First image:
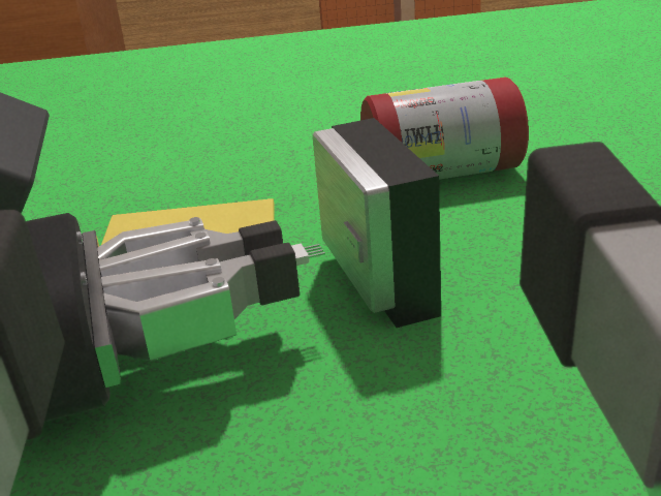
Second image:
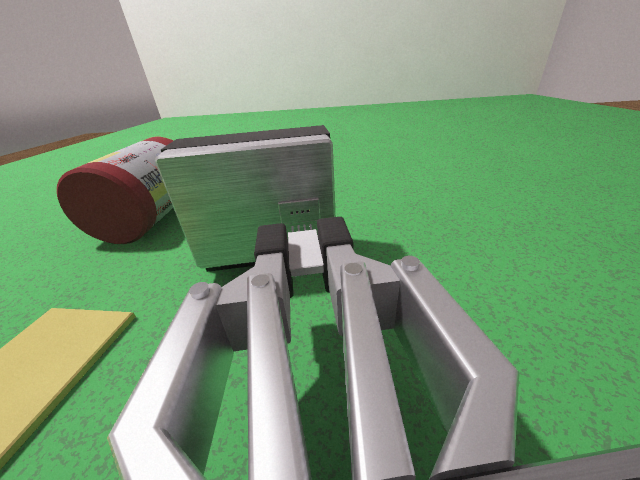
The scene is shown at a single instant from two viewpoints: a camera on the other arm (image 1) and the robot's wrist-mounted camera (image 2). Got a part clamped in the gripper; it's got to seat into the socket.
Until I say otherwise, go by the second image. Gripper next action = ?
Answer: It's lined up and straight, so guide it straight in.
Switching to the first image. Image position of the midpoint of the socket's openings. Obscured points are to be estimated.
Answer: (351, 242)
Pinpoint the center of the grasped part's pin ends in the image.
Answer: (322, 249)
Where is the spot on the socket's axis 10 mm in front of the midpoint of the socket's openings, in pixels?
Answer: (328, 247)
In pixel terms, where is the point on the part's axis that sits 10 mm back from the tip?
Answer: (299, 254)
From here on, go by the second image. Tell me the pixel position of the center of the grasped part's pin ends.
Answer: (301, 225)
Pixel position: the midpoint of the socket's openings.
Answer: (299, 212)
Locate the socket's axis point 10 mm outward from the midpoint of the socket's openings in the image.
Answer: (301, 222)
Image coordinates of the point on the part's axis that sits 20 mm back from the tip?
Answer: (304, 252)
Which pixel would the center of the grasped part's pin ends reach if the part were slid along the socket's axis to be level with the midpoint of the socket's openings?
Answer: (299, 212)
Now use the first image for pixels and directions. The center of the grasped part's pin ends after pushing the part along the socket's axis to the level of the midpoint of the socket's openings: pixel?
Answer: (351, 242)
